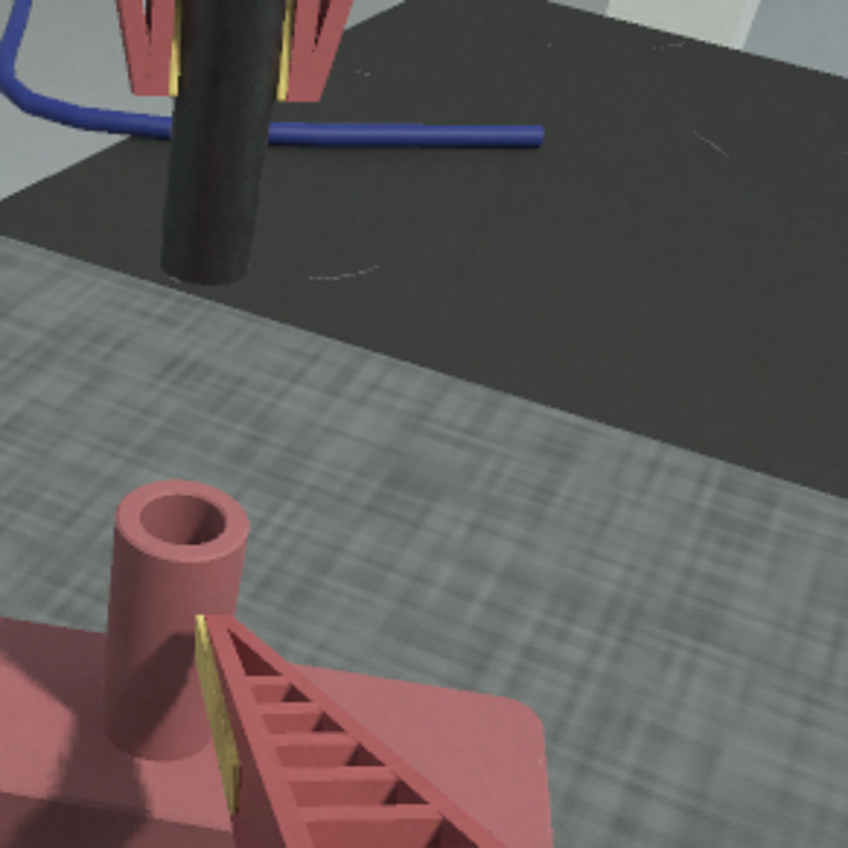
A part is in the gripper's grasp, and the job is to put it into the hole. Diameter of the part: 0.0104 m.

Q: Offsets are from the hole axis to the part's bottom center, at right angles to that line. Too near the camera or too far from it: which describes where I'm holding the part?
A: Too far from it.

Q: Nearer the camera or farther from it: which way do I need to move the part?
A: Nearer the camera.

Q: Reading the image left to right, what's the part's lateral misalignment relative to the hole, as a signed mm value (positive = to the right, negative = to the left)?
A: -1 mm

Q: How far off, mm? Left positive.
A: 1 mm

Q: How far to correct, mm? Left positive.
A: -1 mm
